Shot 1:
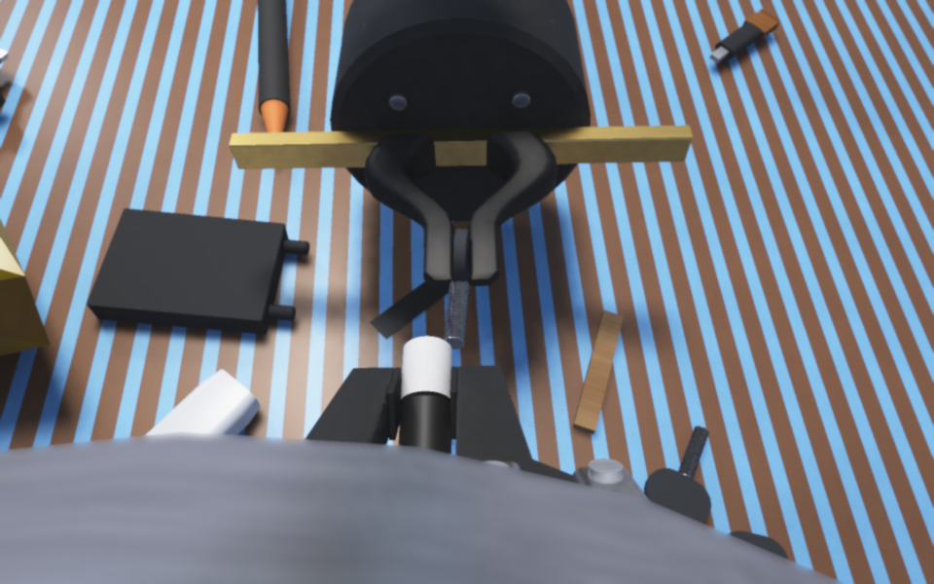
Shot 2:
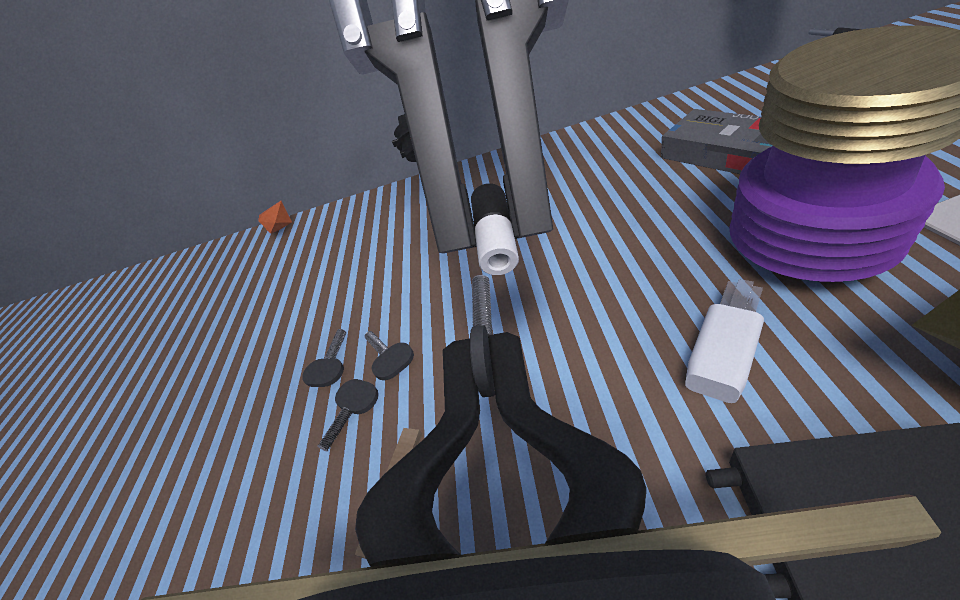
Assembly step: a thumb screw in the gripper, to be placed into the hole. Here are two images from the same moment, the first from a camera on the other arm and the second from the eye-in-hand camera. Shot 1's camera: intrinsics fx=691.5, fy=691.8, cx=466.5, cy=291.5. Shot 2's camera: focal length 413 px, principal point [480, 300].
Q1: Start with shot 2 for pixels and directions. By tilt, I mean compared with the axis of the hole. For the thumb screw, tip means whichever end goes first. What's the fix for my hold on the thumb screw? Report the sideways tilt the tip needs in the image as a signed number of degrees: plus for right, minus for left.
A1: -4.4°
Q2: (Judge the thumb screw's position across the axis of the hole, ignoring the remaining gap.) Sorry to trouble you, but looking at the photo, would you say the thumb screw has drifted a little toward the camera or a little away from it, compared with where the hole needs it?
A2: away
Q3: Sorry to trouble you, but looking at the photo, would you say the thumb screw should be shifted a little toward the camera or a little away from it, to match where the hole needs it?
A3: toward
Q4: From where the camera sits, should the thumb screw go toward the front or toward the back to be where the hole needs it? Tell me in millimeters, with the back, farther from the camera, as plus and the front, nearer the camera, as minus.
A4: -3.0 mm
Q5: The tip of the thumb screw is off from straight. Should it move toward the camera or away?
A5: away
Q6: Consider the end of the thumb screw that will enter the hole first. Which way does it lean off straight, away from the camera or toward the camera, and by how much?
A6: Toward the camera, 4.9°
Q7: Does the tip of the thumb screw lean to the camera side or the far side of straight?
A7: It leans to the camera side, by 4.9°.
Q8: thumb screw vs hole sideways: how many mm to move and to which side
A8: 5.7 mm, right
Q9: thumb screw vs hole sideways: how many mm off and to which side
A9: 5.7 mm, left
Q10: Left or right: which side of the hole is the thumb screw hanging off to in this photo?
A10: left
